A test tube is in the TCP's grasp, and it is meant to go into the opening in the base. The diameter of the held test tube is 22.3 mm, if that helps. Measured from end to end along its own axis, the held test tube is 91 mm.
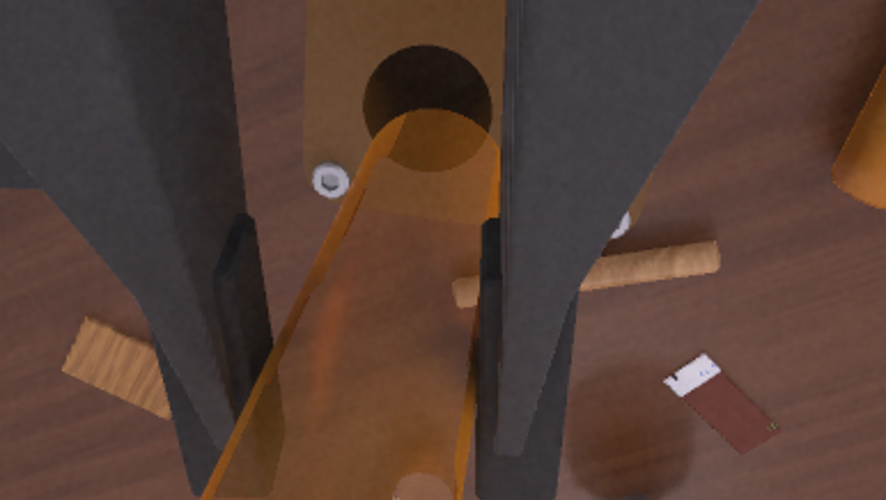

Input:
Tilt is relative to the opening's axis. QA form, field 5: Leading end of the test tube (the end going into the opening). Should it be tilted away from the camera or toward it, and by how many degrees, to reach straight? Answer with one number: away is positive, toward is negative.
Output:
-2°

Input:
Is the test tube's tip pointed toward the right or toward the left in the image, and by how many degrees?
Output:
Toward the right, 4°

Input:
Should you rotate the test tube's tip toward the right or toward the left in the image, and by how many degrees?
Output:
Toward the left, 4°

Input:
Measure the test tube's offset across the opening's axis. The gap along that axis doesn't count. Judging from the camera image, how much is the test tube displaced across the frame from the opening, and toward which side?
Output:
3.1 mm toward the right
